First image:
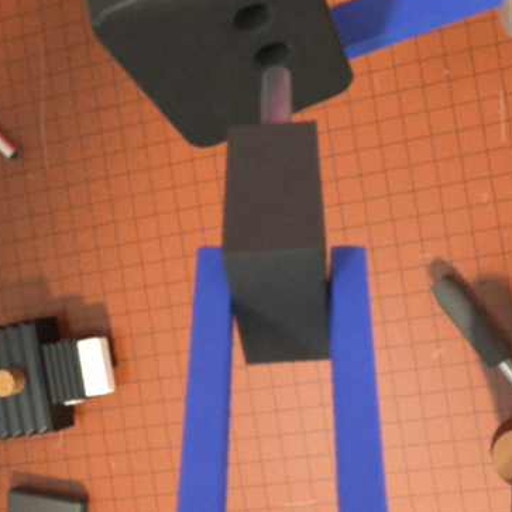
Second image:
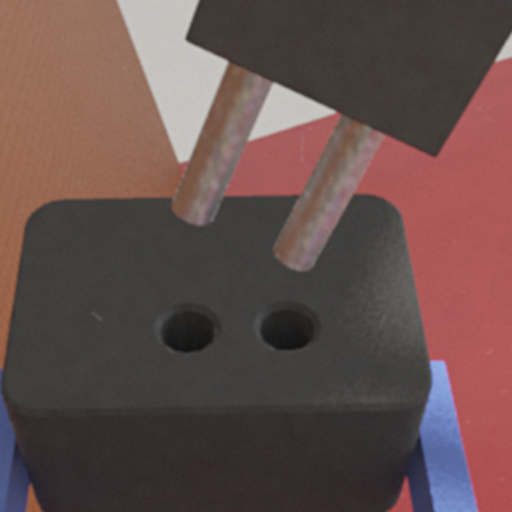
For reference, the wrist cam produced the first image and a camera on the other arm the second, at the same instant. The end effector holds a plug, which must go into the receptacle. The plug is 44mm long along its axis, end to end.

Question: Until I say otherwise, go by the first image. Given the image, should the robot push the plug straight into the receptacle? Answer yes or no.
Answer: No. Tilt the plug's rear end 11 degrees right and 21 degrees to the far side, pivoting on its tip. Twist it 14 degrees counterclockwise, as seen from its rear end. Move the plug 1 mm right. Then slide it straight in.
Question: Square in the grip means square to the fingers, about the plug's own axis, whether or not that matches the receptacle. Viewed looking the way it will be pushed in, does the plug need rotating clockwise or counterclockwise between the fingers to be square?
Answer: clockwise
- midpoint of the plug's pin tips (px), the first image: (280,106)
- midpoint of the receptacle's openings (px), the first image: (263,39)
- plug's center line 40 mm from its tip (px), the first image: (280,288)
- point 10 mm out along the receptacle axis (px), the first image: (278,85)
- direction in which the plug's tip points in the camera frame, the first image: [0.00, -0.77, 0.63]
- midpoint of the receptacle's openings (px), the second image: (237,326)
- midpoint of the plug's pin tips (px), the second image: (242,234)
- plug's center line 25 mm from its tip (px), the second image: (347,14)
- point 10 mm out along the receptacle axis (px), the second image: (238,267)
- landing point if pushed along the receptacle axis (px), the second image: (241,322)
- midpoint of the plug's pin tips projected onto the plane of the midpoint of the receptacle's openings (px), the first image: (258,39)
